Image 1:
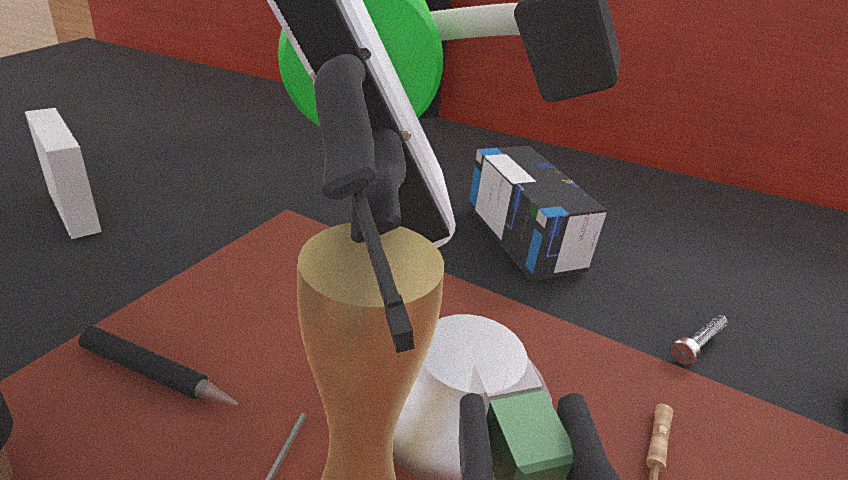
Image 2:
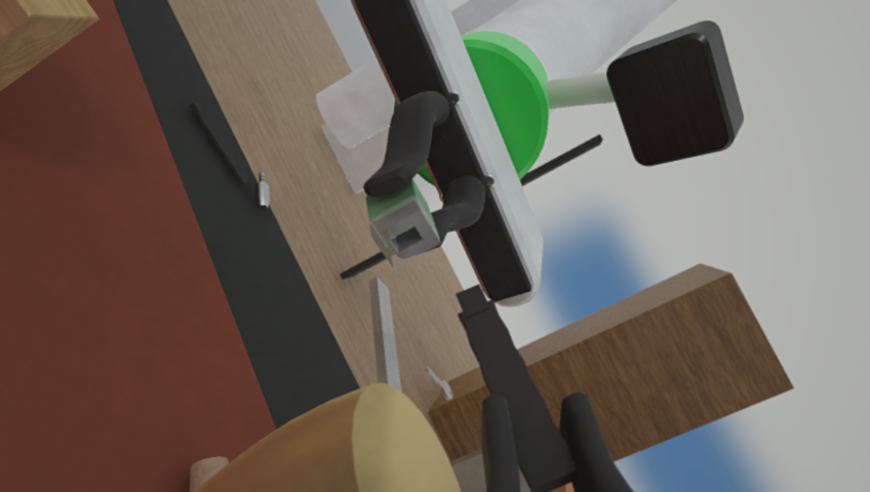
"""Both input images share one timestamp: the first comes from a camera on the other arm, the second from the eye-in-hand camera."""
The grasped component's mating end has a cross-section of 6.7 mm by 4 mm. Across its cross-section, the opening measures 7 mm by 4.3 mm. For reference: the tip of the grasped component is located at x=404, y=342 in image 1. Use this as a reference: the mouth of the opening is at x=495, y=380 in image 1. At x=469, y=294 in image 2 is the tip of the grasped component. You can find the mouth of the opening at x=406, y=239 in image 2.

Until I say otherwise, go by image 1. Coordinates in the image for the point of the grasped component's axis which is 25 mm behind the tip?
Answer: x=378, y=260
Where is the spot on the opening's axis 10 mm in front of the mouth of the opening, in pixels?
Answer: x=479, y=344
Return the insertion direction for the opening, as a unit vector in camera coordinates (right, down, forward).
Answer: [0.26, 0.62, -0.74]
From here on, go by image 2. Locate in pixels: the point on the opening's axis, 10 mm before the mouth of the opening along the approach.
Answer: x=411, y=260
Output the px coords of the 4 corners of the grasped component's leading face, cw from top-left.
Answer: x=454, y=293, x=478, y=283, x=483, y=294, x=459, y=304
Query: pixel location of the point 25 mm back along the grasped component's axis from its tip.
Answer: x=498, y=358
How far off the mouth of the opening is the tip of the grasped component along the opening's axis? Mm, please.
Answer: 8.1 mm
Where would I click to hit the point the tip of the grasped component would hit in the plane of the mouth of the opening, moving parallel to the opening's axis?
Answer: x=462, y=276
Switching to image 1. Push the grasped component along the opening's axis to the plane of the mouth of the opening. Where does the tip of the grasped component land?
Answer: x=414, y=373
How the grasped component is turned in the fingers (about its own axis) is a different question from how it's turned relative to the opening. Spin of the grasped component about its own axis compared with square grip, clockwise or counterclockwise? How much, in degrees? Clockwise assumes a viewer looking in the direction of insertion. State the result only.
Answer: 18.2° counterclockwise
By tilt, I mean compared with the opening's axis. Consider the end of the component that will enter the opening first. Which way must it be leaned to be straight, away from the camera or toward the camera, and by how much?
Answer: Toward the camera, 2.8°
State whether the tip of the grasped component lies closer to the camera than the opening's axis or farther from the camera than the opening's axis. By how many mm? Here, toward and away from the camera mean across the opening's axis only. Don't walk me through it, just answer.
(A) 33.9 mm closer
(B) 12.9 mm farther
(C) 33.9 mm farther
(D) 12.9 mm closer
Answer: D
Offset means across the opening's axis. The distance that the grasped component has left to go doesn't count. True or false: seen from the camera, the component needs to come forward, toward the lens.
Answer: False
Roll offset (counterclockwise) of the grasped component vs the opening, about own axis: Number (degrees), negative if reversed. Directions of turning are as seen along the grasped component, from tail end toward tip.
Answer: -7.7
